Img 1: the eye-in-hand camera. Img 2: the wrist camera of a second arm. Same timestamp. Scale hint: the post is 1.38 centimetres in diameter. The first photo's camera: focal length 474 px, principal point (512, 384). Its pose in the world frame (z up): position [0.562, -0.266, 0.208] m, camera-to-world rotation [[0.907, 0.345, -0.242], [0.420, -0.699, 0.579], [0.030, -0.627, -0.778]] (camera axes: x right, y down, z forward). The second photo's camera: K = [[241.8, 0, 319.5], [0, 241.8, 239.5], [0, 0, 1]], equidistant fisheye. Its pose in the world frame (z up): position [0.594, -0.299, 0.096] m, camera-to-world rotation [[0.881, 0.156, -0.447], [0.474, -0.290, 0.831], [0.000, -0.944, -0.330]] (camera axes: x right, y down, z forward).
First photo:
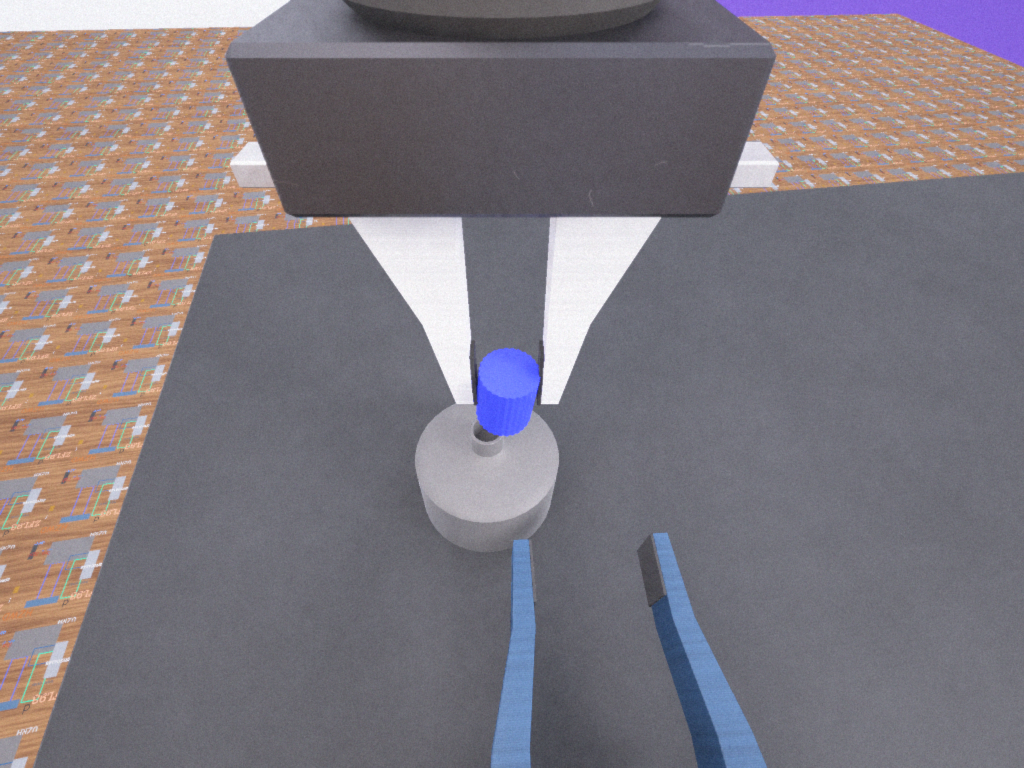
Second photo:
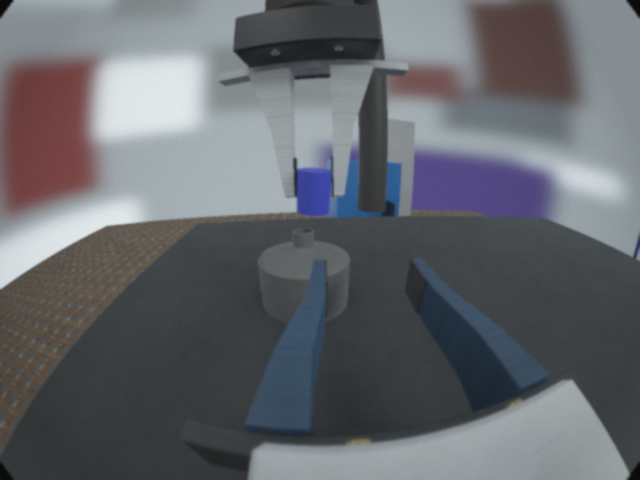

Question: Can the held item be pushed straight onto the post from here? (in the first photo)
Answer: Not yet. Swing the held item's back end 4° to the left and 5° further from the camera, pivoting on its leading end. Shift the held item 6.2 mm to the left and 0.8 mm further from the camera. Then slide it straight on.
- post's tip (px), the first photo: (487, 429)
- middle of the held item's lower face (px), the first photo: (503, 412)
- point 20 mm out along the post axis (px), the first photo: (486, 398)
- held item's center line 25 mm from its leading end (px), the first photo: (509, 373)
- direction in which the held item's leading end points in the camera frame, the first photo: [-0.09, 0.55, 0.83]
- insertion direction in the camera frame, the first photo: [-0.03, 0.63, 0.78]
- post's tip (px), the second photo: (303, 230)
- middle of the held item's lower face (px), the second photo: (312, 210)
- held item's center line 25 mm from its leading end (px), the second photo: (314, 170)
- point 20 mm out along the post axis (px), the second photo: (302, 199)
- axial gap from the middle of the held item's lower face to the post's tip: 13.1 mm
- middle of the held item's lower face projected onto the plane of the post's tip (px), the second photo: (312, 231)
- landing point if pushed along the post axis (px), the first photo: (502, 431)
